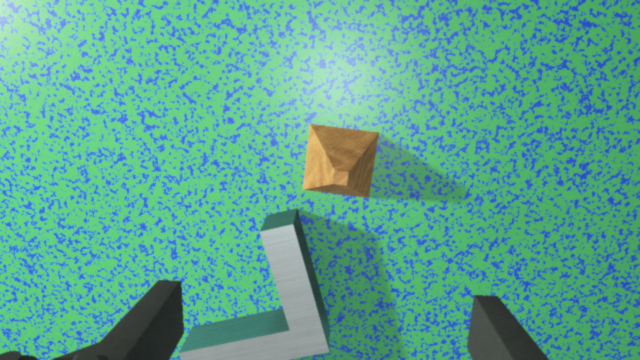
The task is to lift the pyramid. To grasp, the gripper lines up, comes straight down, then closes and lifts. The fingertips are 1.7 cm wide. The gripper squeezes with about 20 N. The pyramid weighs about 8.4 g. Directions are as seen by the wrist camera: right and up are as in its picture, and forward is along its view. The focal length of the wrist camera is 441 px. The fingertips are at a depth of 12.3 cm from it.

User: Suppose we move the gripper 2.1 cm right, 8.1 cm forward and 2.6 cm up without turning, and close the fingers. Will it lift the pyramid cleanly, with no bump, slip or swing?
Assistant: No

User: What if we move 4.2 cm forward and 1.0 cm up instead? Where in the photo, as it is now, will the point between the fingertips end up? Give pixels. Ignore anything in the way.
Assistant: [323, 254]

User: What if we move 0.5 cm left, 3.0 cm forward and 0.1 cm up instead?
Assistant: [309, 286]

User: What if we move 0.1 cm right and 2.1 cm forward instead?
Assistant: [327, 295]

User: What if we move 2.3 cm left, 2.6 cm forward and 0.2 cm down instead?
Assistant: [256, 296]
